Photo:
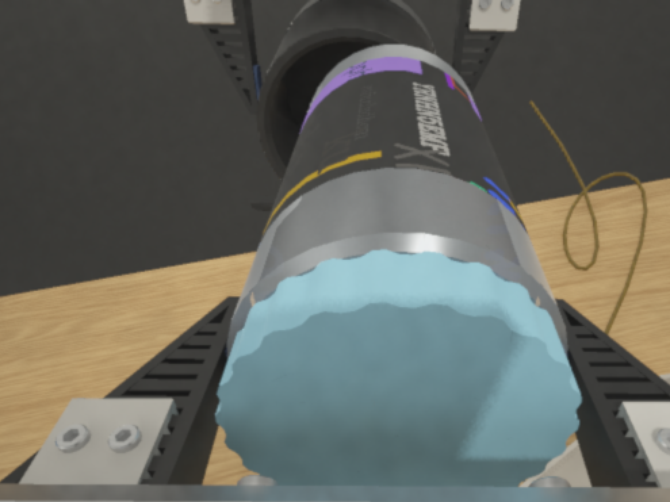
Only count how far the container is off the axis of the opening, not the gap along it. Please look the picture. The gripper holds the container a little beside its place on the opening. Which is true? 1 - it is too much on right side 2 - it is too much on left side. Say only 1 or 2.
1

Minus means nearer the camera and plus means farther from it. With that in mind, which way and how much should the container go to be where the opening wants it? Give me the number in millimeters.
+3.7 mm

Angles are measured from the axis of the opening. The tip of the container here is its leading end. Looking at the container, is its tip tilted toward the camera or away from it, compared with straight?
away

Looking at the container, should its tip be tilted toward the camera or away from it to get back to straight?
toward

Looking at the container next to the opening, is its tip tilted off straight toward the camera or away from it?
Its tip is tilted off away from the camera.
